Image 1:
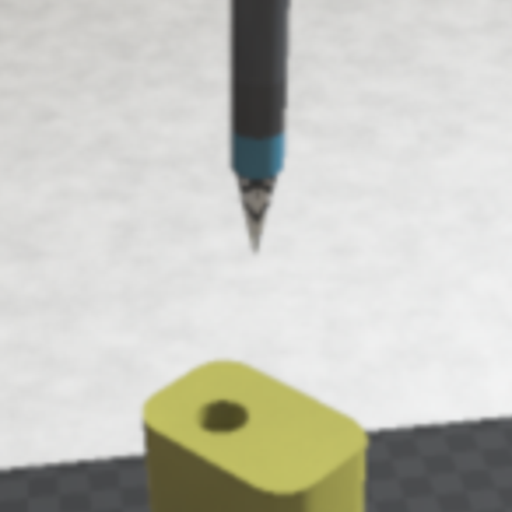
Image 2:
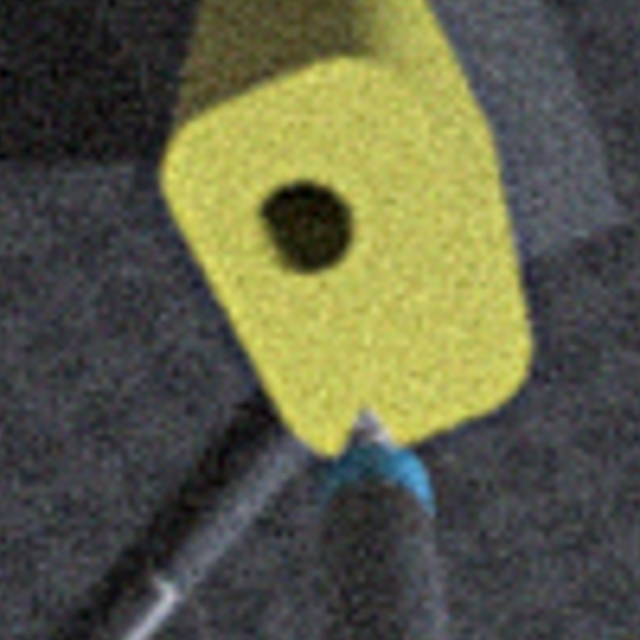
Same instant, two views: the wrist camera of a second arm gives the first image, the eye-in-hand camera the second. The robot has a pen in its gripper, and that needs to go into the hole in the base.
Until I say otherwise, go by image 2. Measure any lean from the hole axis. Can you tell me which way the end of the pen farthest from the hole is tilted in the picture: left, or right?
Right
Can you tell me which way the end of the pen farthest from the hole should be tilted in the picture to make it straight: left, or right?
Left
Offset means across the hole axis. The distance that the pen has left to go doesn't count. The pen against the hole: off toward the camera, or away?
away
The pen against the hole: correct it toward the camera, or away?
toward the camera
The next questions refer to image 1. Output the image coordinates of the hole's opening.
(221, 416)
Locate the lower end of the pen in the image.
(255, 252)
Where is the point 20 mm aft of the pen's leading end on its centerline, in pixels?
(257, 133)
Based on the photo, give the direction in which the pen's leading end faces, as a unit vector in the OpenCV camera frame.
[-0.01, 0.72, 0.70]
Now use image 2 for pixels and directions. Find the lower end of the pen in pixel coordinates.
(364, 410)
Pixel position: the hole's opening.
(304, 228)
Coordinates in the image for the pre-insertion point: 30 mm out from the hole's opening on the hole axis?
(298, 349)
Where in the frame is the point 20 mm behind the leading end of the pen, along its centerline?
(375, 521)
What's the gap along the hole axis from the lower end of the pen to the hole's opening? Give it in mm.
33.6 mm
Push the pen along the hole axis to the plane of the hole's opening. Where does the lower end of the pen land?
(362, 266)
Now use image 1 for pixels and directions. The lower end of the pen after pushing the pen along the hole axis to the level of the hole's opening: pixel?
(258, 421)
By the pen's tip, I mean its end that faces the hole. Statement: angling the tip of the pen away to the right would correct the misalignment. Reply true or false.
true
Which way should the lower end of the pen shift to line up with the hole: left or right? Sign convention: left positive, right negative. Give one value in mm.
6.5
